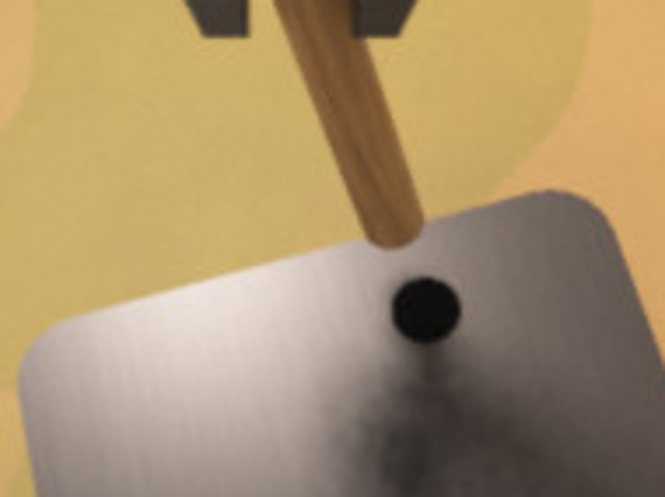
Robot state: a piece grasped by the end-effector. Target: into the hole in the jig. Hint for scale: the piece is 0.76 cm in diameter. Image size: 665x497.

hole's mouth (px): (425,310)
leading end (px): (393,222)
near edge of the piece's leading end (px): (395,249)
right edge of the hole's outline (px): (461,306)
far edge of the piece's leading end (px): (391,195)
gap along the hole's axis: 1.25 cm
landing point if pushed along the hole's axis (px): (398,263)
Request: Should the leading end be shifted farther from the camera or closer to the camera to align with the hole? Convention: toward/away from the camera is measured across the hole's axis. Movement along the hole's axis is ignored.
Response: closer
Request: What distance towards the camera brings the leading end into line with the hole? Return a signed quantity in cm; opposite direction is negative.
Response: 0.66
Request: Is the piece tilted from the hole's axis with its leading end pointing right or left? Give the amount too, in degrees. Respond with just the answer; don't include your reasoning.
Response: right, 7°
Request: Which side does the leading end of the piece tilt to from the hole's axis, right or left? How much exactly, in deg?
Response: right, 7°
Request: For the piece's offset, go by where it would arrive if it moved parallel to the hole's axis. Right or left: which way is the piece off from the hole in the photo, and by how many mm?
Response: Left, 2.9 mm
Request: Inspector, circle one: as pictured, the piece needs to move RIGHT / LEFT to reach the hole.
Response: Right
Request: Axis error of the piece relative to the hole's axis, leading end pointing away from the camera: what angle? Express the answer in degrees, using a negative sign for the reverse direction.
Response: -8
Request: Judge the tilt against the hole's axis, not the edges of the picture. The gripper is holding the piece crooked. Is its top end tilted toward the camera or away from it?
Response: away
